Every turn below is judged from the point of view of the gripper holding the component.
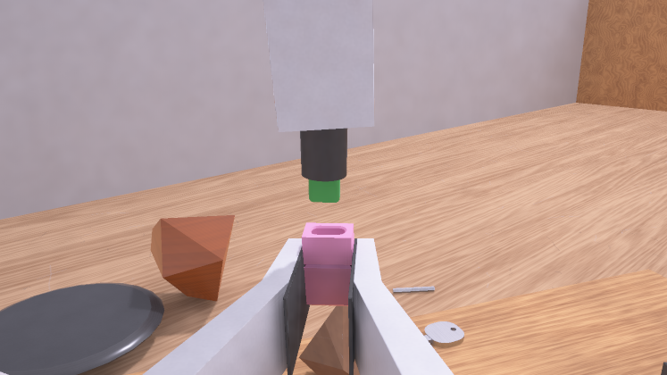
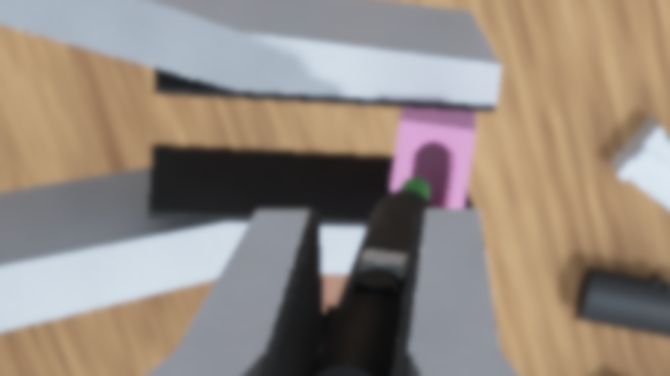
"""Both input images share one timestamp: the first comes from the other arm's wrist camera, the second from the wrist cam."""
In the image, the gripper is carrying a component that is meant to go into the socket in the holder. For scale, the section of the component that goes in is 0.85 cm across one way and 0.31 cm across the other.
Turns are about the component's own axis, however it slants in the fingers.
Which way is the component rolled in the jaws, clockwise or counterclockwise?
clockwise

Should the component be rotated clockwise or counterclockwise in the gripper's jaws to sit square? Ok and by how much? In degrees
7° counterclockwise

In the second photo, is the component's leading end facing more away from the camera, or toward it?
away
